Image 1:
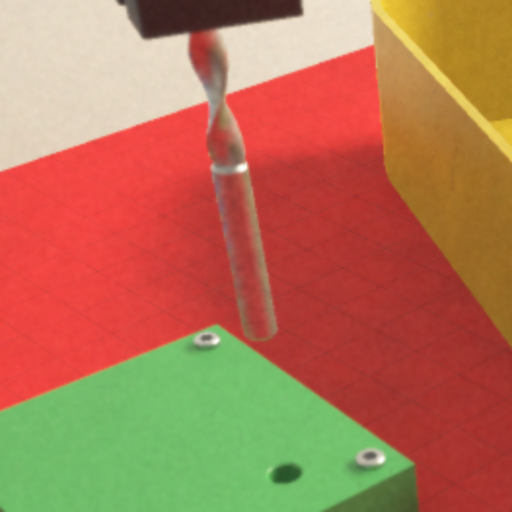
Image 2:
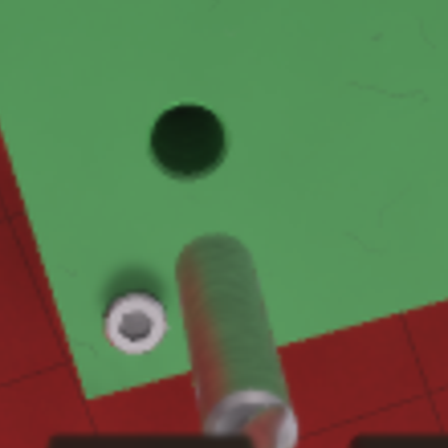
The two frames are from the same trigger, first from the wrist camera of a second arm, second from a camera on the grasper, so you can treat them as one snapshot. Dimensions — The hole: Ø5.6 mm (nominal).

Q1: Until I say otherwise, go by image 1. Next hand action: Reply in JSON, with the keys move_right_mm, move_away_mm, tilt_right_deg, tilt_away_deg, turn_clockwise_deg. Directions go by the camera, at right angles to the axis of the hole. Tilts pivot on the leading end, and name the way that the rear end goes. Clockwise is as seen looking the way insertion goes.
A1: {"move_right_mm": 0.0, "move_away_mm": 0.0, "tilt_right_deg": 1, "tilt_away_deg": 0, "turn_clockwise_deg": 0}
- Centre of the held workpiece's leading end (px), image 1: (260, 333)
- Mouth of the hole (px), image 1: (284, 472)
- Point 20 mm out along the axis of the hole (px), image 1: (267, 374)
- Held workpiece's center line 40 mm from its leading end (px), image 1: (213, 84)
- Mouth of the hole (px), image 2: (187, 140)
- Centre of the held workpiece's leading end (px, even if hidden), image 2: (214, 268)
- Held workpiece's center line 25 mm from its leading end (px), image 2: (245, 412)
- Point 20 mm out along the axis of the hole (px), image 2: (206, 230)
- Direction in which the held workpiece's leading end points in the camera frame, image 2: [0.00, -0.40, 0.92]
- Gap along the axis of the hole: 27.5 mm
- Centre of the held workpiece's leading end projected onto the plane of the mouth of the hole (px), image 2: (187, 140)
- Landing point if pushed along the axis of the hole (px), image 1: (284, 472)

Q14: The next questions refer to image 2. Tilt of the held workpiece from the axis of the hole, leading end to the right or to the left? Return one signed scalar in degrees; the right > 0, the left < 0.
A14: 0
